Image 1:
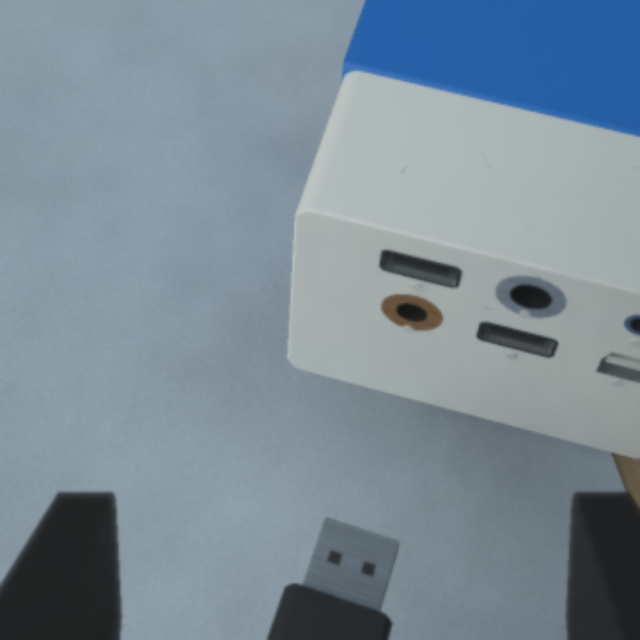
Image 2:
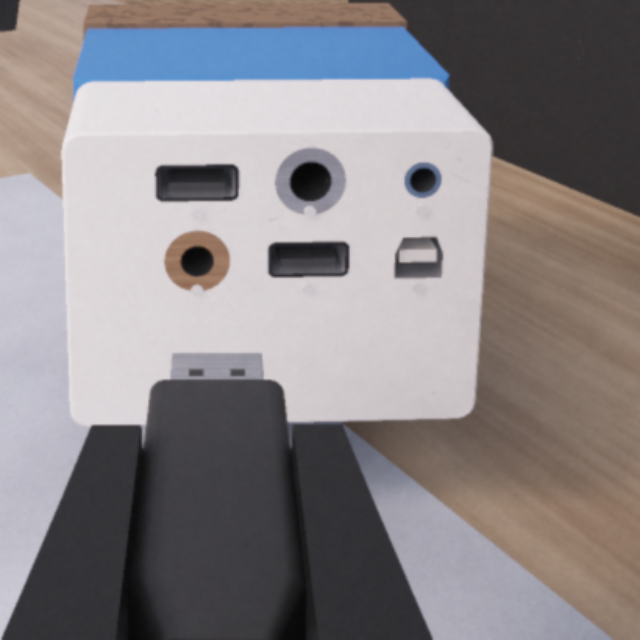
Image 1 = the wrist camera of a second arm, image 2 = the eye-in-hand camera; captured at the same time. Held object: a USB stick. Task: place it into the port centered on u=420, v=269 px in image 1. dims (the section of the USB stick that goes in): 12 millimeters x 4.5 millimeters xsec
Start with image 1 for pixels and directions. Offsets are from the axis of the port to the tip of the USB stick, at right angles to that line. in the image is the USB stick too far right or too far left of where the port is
too far right

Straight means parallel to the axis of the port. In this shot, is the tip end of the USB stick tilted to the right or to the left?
It's tilted to the right.

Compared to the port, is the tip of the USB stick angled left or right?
Right.

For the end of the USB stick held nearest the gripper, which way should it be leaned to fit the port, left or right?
right

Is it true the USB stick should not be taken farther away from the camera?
Yes

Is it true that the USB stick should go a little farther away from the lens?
No

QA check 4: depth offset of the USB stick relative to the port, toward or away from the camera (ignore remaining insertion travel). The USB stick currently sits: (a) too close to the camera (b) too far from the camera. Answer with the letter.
b
